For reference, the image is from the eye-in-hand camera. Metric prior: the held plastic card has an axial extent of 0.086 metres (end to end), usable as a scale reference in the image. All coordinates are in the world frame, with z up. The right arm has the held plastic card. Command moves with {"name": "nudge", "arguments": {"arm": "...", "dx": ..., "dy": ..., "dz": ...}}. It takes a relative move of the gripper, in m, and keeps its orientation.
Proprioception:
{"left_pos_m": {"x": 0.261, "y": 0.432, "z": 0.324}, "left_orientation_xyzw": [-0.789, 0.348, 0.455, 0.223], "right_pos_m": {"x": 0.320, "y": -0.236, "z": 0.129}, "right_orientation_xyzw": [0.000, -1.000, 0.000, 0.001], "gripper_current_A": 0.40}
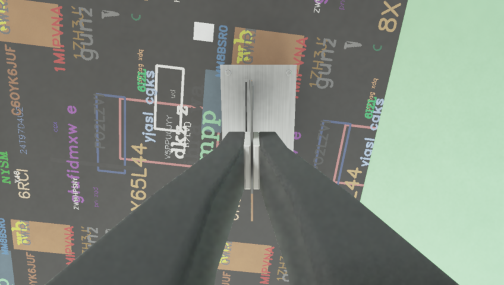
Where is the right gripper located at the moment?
{"x": 0.320, "y": -0.236, "z": 0.129}
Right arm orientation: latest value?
[0.000, -1.000, 0.000, 0.001]
